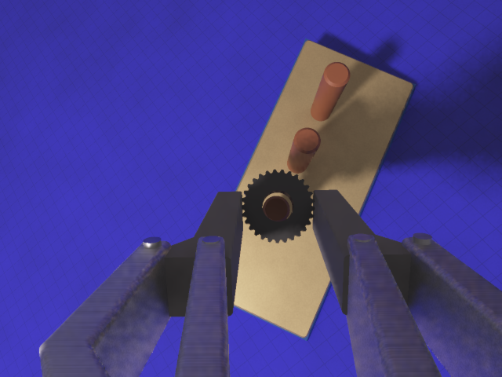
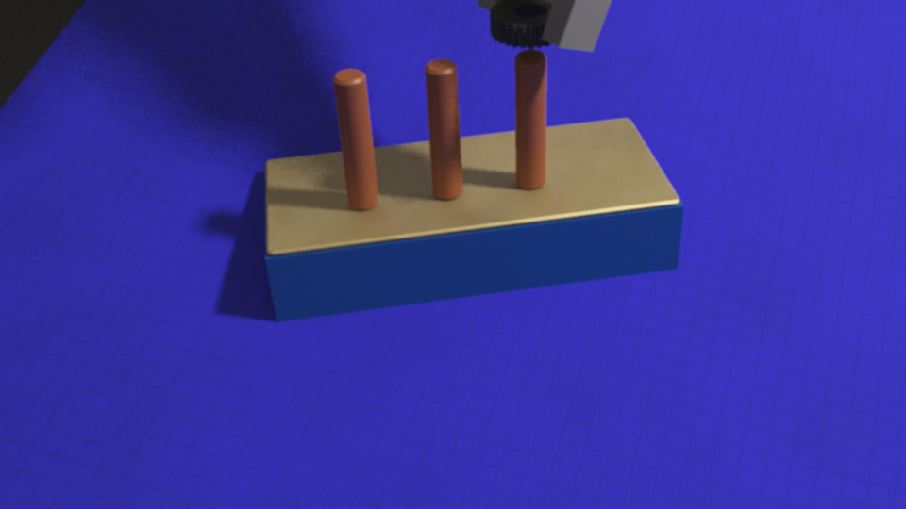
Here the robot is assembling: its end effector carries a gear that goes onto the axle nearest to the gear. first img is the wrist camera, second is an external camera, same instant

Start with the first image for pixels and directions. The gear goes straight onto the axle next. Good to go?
Yes. It's lined up and straight, so slide it straight on.
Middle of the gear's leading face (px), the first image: (277, 207)
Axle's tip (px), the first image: (276, 209)
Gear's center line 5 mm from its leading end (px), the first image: (277, 206)
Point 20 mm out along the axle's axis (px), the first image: (278, 205)
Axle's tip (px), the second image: (530, 54)
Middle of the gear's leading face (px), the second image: (530, 31)
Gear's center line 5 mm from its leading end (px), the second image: (530, 18)
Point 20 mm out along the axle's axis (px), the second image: (530, 1)
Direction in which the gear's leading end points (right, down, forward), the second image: [0.05, 0.81, 0.59]
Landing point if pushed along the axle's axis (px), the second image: (530, 54)
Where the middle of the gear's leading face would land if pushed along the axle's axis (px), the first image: (276, 209)
